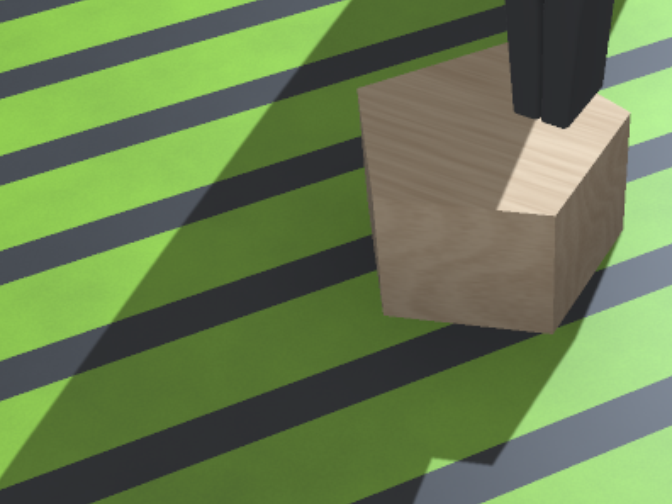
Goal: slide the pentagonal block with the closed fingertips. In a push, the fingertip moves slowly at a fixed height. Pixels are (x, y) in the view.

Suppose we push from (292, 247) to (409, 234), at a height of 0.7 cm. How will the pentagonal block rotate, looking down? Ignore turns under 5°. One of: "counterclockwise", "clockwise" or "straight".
straight
